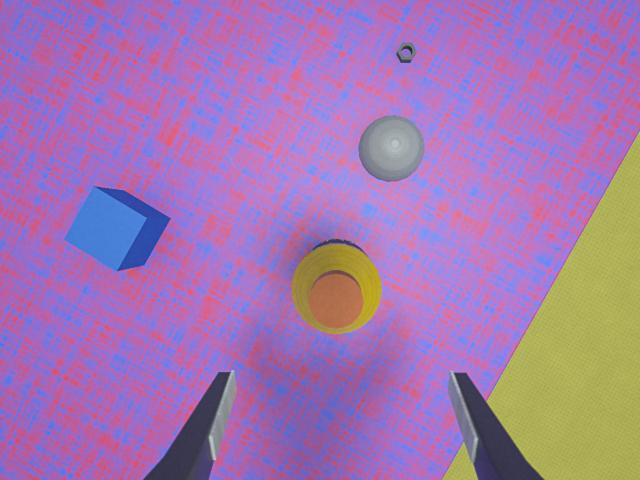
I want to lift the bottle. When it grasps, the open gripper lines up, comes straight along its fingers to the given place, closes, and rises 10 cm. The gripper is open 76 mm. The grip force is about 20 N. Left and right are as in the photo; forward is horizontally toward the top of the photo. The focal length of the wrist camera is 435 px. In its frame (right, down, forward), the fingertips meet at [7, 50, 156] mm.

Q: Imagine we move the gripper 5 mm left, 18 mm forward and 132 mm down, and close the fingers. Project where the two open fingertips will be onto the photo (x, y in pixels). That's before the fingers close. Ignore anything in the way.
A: [274, 280] and [390, 280]

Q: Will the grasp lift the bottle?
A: Yes
